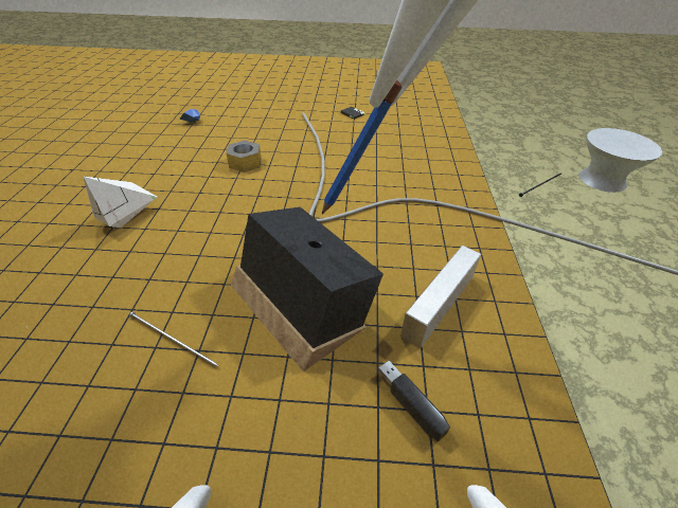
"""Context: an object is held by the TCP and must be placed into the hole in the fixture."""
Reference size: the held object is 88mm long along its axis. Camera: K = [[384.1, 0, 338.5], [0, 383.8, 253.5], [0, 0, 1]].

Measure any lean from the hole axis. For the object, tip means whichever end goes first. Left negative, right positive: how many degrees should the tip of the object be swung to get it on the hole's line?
11°
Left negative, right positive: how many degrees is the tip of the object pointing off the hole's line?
-11°
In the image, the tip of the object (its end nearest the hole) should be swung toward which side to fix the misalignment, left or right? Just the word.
right
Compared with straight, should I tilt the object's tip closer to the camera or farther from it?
Closer to the camera.
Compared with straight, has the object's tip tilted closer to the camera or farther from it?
Farther from the camera.
